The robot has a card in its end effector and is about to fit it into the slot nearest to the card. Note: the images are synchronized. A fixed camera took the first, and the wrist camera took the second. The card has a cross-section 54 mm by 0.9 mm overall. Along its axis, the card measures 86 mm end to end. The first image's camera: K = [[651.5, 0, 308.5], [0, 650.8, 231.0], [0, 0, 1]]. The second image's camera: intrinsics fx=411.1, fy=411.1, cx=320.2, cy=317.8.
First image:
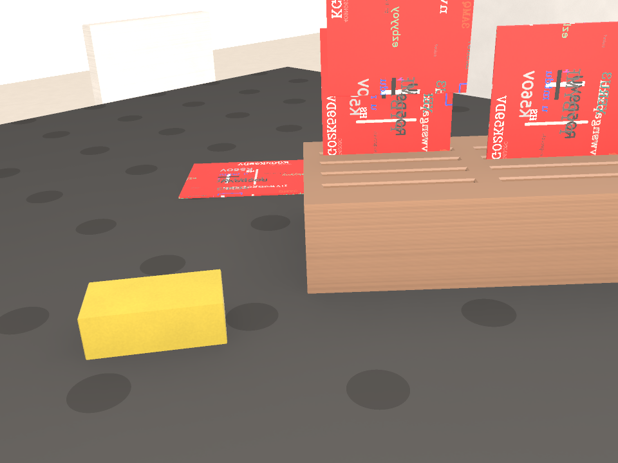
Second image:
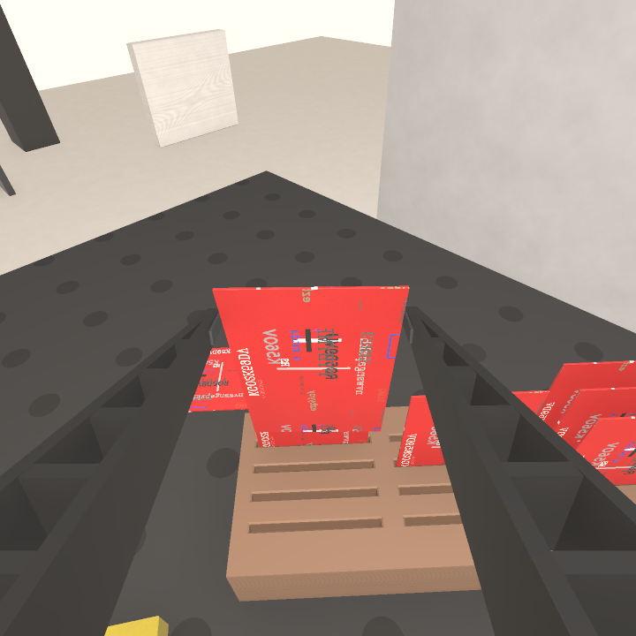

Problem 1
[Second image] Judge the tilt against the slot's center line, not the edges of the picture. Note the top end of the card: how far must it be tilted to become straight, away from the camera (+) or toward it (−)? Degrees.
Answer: 6°
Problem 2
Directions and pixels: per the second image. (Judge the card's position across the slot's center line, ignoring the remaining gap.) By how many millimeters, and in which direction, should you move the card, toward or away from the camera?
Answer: 2 mm toward the camera
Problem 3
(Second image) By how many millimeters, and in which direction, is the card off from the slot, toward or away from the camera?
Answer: 2 mm away from the camera
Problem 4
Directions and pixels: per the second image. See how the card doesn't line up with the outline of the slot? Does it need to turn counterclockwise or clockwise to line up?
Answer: counterclockwise
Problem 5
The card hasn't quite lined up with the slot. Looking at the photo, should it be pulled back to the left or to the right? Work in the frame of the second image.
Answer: It should be pulled back to the left.
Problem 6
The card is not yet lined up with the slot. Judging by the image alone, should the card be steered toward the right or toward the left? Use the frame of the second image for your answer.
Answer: Toward the left
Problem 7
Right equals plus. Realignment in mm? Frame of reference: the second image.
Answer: -2 mm
